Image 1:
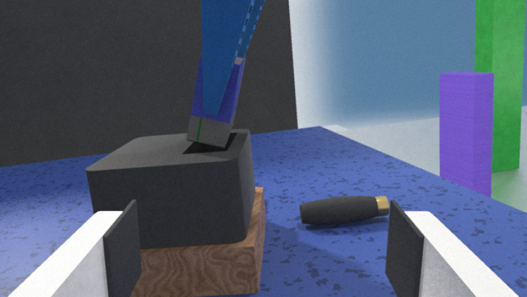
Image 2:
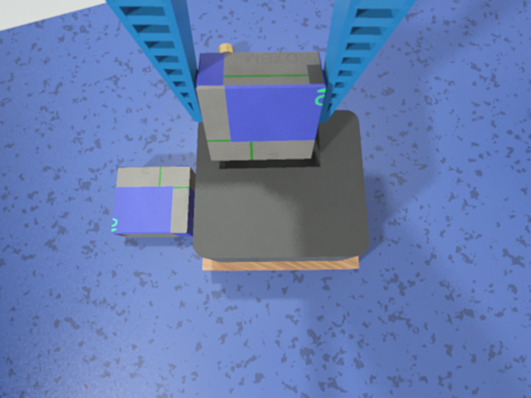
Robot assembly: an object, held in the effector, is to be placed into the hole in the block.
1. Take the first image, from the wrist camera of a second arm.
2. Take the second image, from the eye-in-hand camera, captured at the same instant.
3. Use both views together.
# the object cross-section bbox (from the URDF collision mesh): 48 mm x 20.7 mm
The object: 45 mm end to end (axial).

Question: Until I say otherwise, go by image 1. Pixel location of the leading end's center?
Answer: (211, 133)
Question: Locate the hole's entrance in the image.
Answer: (212, 142)
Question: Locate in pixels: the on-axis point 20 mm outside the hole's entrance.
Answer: (208, 107)
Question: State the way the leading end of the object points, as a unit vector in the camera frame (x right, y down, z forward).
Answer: [-0.20, 0.94, 0.28]
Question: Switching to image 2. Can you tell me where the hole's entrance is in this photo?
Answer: (269, 145)
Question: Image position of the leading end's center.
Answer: (260, 143)
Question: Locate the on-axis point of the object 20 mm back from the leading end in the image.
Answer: (260, 114)
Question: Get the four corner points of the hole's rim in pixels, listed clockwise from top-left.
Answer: (220, 125), (318, 123), (320, 166), (219, 169)
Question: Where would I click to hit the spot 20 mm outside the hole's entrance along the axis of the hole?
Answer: (268, 128)
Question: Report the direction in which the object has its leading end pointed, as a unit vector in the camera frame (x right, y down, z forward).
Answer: [-0.01, 0.51, 0.86]
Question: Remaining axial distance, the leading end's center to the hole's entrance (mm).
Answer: 4.3 mm
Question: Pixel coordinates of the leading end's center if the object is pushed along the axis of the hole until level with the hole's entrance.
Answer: (260, 147)
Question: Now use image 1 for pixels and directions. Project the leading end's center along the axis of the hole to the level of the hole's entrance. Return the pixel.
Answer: (212, 140)
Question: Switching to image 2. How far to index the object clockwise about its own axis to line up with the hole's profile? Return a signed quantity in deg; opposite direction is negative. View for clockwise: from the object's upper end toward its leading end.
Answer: 2
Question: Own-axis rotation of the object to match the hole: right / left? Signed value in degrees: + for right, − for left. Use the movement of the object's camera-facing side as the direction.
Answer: -2
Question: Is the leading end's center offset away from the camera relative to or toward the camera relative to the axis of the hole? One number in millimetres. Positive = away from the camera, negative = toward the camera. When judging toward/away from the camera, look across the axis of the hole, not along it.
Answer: -0.3
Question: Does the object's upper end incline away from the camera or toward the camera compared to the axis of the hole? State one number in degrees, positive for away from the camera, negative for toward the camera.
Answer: 17
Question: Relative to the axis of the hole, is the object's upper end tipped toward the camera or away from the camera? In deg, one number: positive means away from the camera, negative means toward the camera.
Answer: 17
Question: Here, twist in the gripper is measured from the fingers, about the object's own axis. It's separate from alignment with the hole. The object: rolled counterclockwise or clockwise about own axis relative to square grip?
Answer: Counterclockwise
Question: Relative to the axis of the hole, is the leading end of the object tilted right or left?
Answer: Left
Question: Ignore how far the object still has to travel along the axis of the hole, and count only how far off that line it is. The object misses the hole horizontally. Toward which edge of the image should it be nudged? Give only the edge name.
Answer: right
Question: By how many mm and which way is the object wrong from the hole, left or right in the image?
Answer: 4.4 mm left
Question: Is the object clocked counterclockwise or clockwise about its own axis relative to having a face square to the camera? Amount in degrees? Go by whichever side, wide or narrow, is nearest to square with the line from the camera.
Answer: 2° counterclockwise
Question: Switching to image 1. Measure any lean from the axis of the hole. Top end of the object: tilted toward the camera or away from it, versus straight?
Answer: Toward
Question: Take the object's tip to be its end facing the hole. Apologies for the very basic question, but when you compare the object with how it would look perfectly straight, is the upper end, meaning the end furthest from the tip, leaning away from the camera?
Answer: No
